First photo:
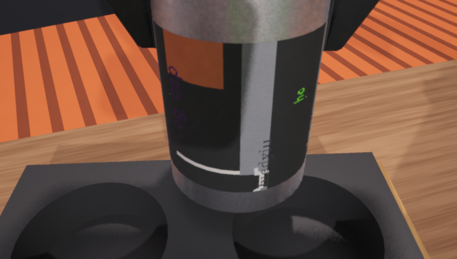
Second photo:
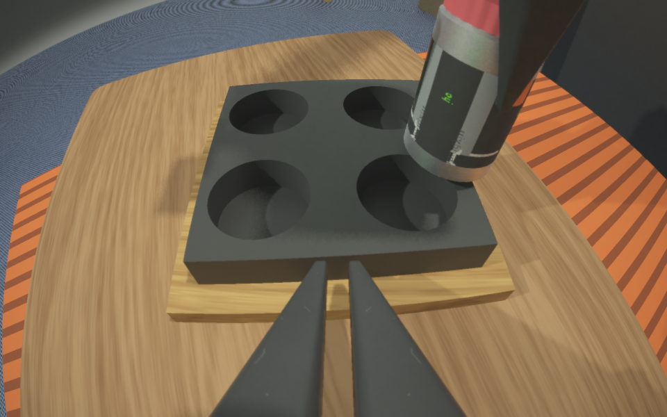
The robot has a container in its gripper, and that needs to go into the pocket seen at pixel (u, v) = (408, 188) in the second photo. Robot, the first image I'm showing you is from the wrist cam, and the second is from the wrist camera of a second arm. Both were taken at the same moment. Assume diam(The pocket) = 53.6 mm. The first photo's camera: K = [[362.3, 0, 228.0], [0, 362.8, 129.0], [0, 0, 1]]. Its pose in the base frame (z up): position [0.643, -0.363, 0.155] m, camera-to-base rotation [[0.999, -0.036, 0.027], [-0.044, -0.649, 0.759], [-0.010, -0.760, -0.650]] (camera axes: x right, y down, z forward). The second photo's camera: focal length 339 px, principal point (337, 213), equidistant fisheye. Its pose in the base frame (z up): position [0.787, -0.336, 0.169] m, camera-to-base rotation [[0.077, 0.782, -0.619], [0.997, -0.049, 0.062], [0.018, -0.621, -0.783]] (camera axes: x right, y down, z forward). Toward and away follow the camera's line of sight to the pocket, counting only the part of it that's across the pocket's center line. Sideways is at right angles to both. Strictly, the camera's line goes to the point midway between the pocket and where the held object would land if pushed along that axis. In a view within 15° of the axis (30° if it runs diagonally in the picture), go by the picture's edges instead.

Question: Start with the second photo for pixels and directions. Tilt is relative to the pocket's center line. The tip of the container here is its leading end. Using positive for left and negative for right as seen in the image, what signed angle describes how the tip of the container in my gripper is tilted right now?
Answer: 4°

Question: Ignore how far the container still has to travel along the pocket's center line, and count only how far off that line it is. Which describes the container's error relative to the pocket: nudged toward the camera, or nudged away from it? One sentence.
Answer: It's nudged away from the camera.
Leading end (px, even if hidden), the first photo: (237, 166)
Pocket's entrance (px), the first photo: (306, 230)
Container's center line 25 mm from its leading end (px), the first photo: (238, 114)
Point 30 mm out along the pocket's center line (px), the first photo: (319, 173)
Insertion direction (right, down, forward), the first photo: [0.01, 0.76, 0.65]
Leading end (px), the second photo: (447, 150)
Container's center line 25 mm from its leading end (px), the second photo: (461, 115)
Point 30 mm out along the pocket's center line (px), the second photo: (418, 144)
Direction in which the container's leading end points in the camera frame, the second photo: [-0.10, 0.62, 0.78]
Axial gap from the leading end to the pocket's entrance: 5.8 mm
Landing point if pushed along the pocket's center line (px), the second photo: (444, 158)
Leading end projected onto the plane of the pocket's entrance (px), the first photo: (237, 175)
